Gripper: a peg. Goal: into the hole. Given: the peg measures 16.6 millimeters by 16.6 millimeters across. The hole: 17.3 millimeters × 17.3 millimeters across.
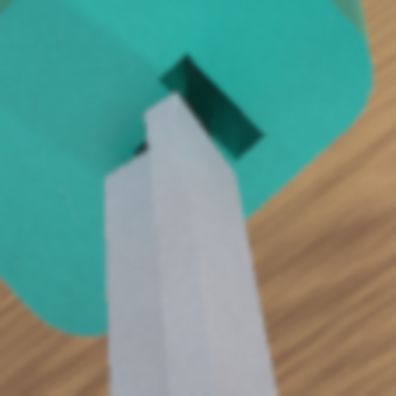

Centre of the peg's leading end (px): (159,160)
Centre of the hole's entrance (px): (185,130)
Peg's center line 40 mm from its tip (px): (180,374)
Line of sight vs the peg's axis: 35 degrees
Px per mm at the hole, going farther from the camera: 6.3
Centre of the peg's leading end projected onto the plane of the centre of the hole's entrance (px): (160,153)
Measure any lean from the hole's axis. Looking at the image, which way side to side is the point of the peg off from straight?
Left
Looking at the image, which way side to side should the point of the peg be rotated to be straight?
Right
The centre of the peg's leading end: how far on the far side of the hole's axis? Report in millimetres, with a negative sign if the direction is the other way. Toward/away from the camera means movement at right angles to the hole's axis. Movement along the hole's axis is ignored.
4
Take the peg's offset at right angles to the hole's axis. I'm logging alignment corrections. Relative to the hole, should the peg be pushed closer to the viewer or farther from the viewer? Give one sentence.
It should be pushed closer to the viewer.
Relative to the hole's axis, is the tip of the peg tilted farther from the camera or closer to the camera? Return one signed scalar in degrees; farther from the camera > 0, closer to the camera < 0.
-4
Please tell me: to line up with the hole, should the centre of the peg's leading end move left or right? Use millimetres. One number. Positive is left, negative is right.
-3
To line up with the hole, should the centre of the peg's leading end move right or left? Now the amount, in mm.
Right, 3 mm
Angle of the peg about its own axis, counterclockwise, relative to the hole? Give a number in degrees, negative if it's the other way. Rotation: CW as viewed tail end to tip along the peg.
-12
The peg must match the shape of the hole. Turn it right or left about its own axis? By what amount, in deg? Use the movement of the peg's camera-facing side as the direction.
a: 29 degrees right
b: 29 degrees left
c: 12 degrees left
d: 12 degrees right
c
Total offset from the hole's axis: 5 mm
